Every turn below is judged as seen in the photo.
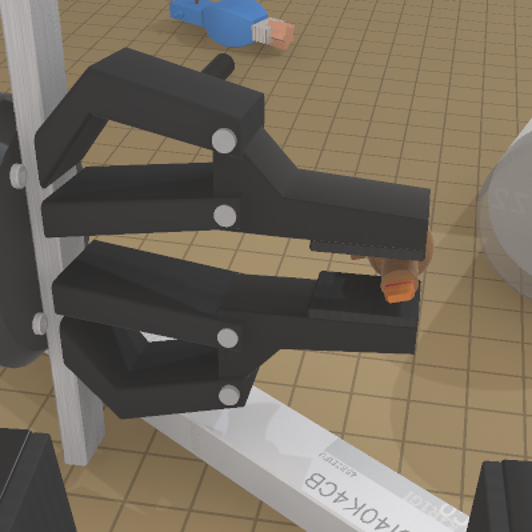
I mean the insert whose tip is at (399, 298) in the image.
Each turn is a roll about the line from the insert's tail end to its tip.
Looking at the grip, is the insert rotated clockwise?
no
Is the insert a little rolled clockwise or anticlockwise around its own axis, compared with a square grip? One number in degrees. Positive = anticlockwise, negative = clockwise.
14.4
